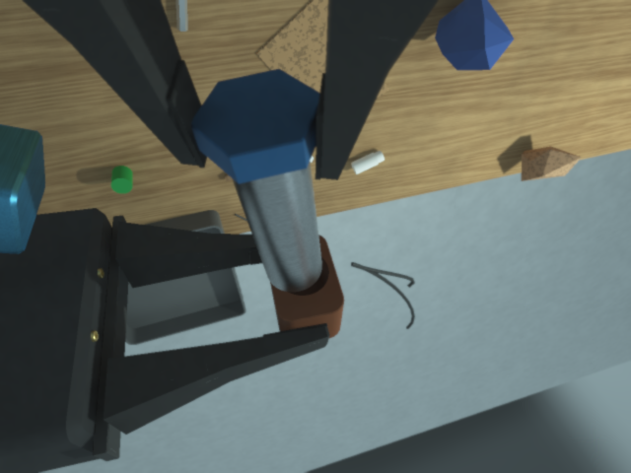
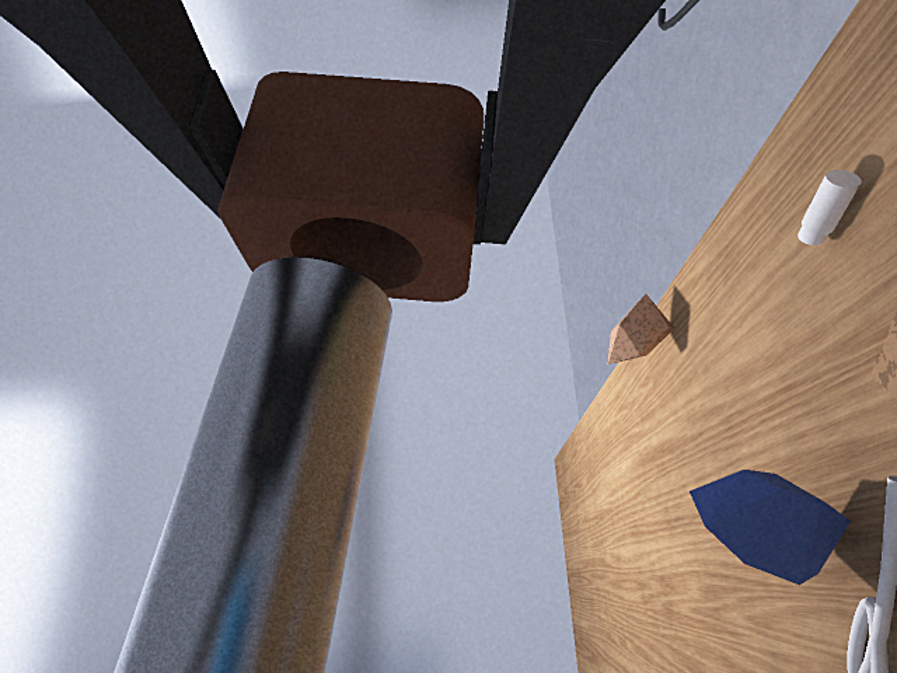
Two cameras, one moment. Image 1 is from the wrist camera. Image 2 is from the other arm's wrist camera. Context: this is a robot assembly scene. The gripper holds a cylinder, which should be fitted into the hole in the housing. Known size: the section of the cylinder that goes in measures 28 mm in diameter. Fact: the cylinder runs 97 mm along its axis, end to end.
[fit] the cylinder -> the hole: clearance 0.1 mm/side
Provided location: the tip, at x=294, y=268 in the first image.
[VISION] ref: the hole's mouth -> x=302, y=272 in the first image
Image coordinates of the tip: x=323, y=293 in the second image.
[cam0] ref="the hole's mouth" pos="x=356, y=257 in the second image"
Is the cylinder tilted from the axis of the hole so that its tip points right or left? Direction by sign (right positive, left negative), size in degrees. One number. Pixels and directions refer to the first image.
5

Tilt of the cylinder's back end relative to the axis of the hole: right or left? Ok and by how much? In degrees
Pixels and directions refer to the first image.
5 degrees left

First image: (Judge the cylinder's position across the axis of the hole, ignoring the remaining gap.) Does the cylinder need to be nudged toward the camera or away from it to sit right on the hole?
Away from it

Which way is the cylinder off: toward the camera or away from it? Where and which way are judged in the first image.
Toward the camera, 4.8 mm.

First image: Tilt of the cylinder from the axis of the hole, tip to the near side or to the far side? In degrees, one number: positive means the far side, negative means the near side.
2

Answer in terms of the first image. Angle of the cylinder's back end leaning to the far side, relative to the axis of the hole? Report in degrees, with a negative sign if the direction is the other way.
-2
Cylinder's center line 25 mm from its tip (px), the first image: x=288, y=241
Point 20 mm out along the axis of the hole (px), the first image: x=301, y=251
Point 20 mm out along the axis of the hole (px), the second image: x=341, y=342
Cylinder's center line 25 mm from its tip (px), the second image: x=293, y=410
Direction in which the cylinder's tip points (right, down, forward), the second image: [0.12, -0.87, 0.48]
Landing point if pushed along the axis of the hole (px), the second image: x=334, y=243
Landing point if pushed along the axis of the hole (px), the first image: x=295, y=280
